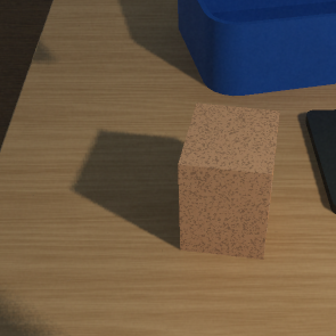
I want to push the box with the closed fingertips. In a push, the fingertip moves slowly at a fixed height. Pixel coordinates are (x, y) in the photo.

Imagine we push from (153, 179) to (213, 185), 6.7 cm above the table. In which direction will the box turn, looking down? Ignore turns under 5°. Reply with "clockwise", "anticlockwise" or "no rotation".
anticlockwise
